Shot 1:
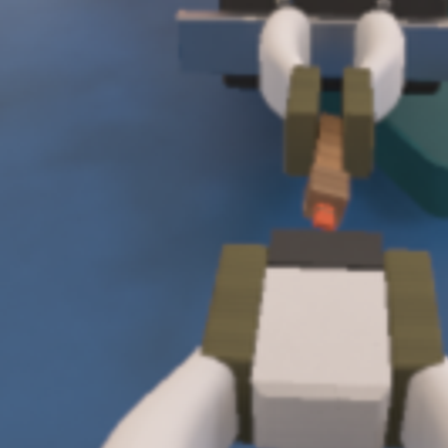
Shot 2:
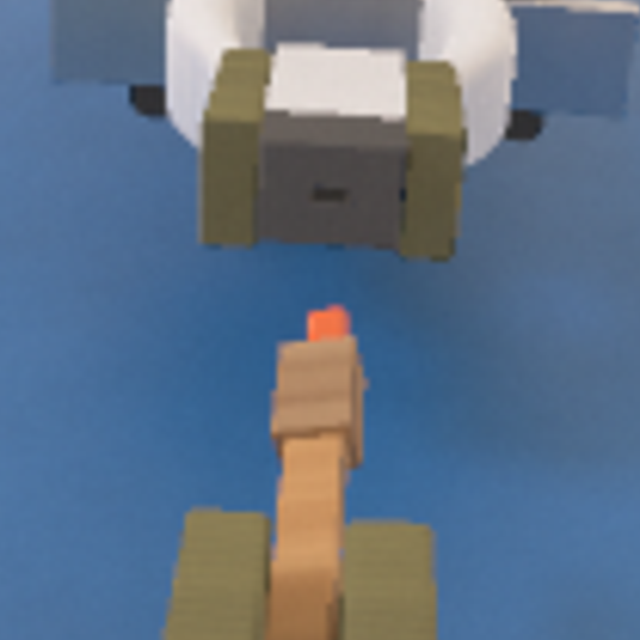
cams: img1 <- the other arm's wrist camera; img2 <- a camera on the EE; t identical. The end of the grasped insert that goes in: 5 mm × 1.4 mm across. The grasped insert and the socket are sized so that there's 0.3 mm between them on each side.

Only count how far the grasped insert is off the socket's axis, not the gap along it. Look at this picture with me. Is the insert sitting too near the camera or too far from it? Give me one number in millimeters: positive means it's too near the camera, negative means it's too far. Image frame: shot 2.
-6.4 mm

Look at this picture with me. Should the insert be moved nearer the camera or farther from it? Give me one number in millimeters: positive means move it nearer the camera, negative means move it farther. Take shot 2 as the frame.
+6.4 mm

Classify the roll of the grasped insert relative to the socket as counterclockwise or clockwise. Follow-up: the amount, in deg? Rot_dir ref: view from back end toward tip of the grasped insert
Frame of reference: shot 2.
Hard to tell from this view: probably between 7° counterclockwise and 45° counterclockwise. I'd look again from closer, or from another side.

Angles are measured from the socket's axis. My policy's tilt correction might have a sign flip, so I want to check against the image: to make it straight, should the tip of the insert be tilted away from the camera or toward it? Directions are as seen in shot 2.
The tip should be tilted away from the camera.

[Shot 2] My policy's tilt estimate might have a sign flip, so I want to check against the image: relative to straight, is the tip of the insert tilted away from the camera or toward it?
The tip is tilted toward the camera.
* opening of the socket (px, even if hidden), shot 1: (325, 263)
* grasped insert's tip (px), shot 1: (324, 226)
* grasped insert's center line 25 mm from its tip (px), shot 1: (326, 180)
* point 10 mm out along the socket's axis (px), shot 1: (326, 231)
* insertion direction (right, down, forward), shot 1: [-0.03, 0.49, -0.87]
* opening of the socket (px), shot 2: (330, 196)
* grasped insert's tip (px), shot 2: (326, 313)
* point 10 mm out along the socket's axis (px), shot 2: (327, 229)
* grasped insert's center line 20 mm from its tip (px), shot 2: (318, 425)
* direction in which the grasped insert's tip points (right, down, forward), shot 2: [0.06, -0.64, 0.76]
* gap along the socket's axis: 2.05 cm
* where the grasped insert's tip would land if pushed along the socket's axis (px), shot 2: (331, 237)
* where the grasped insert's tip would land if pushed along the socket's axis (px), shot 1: (321, 289)
